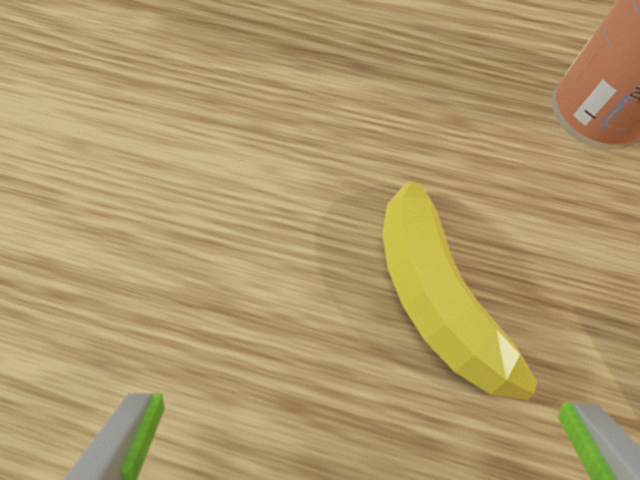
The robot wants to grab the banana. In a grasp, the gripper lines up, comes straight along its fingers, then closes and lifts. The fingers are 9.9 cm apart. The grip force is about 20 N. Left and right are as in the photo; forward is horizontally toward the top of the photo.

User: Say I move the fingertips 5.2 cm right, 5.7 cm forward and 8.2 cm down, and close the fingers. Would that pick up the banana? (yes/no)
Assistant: yes
